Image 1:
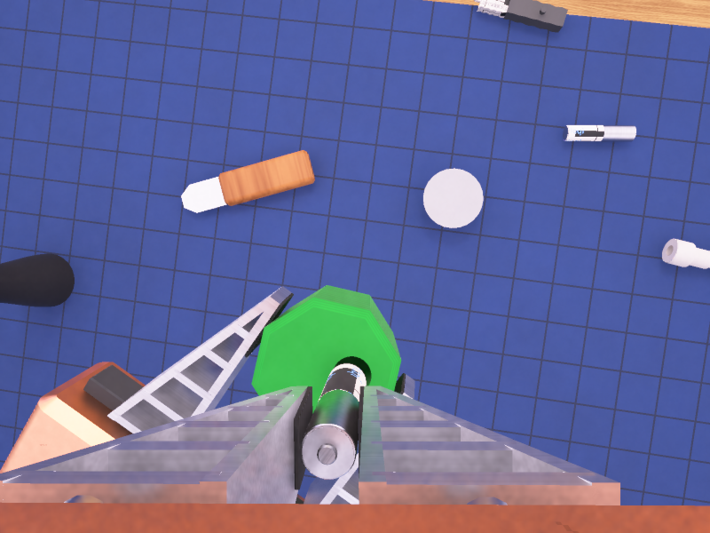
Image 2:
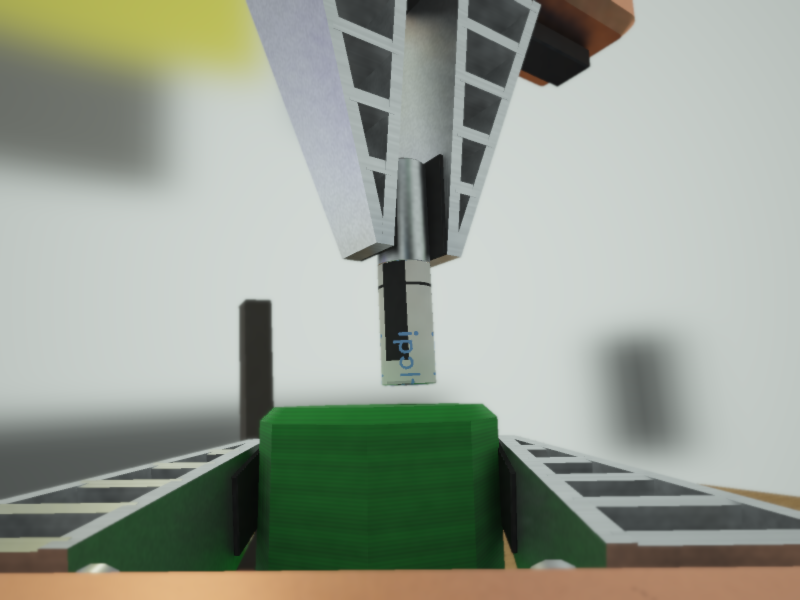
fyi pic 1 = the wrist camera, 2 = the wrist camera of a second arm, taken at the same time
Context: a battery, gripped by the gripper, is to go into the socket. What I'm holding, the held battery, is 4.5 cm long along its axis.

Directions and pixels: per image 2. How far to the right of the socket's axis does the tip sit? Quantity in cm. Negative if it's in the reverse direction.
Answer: -0.05
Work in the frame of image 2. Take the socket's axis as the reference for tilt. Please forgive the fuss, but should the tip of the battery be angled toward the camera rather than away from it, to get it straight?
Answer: Yes
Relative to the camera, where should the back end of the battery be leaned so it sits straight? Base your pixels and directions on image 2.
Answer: Away from the camera
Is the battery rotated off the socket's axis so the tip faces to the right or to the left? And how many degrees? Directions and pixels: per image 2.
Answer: right, 1 degree
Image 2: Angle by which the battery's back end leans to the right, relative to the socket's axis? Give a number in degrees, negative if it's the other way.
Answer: -1
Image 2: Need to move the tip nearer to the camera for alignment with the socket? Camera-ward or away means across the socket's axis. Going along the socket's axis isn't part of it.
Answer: no
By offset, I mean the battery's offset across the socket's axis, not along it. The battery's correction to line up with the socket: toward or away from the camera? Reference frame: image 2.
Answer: Away
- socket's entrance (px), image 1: (351,375)
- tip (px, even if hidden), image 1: (347,382)
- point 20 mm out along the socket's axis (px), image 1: (349,398)
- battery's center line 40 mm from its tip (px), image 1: (330,443)
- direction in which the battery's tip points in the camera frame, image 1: [0.06, -0.05, 1.00]
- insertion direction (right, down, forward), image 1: [0.03, -0.04, 1.00]
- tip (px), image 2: (409,385)
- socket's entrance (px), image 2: (412,404)
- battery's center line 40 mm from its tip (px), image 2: (400,185)
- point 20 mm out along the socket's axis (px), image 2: (410,302)
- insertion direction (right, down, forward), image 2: [0.02, 0.98, -0.18]
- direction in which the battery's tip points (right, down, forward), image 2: [0.04, 0.99, -0.15]
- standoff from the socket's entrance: 0.36 cm
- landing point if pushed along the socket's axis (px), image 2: (409,404)
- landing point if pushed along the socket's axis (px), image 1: (347,378)
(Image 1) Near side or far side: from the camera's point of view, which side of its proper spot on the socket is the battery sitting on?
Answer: Far side
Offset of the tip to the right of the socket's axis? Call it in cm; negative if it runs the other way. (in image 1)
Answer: -0.11
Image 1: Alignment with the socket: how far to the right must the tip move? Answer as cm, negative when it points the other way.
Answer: 0.11
